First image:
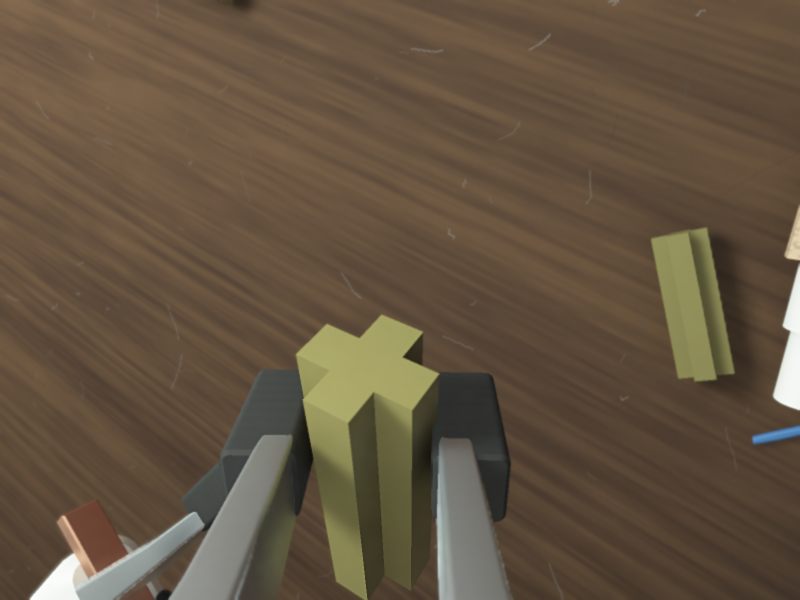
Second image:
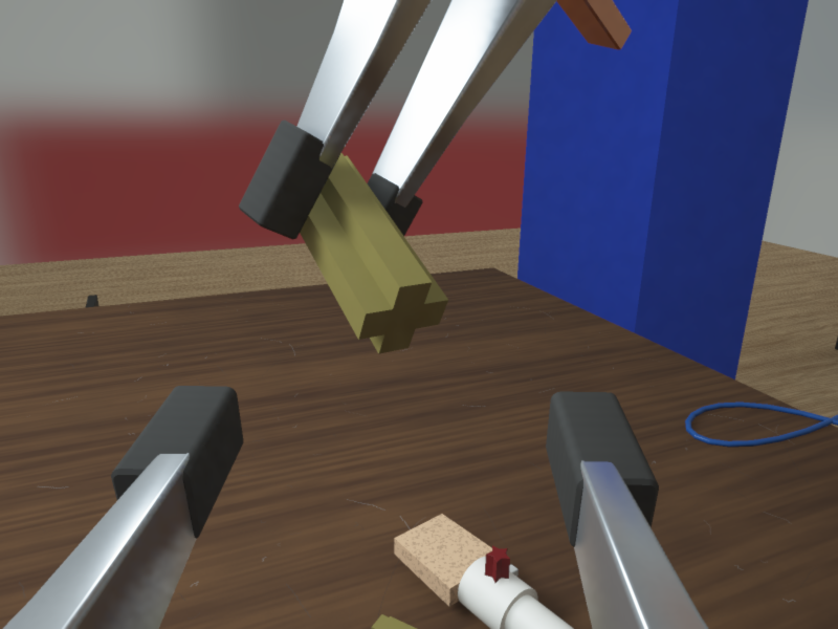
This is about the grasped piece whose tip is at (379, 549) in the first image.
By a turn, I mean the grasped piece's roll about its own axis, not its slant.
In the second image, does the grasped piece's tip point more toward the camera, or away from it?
toward

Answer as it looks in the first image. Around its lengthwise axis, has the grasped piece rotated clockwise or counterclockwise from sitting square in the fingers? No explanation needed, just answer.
clockwise
